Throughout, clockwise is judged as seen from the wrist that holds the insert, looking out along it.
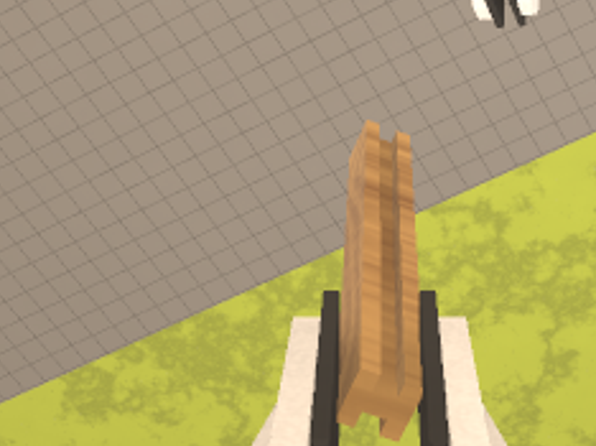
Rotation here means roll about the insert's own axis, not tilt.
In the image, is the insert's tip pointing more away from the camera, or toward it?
Away
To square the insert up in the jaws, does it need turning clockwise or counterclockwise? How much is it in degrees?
22° counterclockwise
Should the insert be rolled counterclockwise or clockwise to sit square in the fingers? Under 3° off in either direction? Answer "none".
Counterclockwise
